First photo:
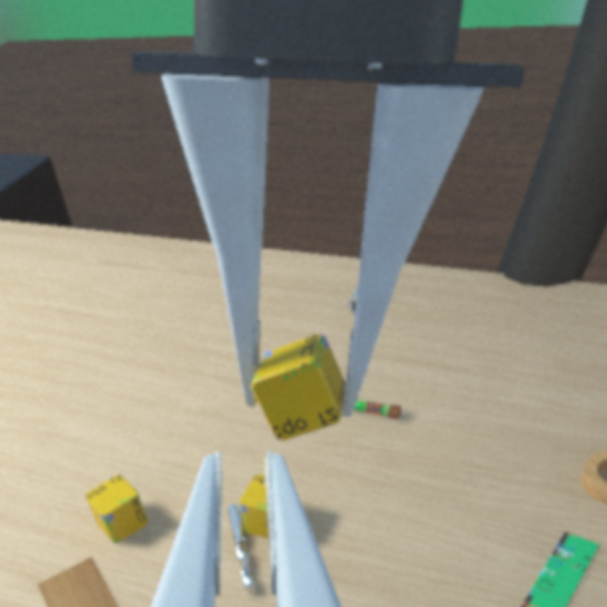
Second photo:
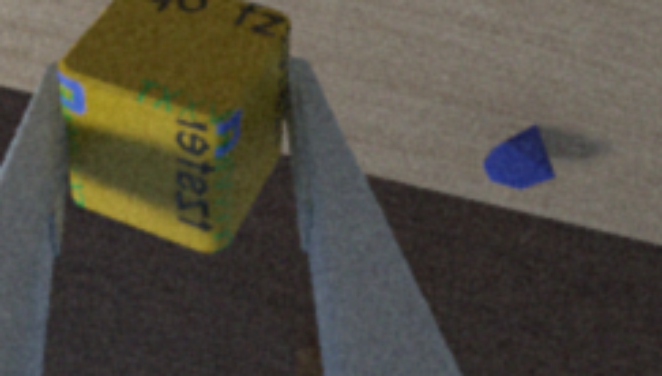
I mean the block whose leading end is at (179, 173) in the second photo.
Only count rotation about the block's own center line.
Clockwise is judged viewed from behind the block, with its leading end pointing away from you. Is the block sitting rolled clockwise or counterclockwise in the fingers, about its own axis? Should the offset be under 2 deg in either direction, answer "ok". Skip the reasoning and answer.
clockwise
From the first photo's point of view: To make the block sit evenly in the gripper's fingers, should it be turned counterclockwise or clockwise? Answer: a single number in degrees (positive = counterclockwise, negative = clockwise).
-27
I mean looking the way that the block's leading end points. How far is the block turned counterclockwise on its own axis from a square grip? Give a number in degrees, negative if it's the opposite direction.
-27
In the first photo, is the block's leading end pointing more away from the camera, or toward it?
toward
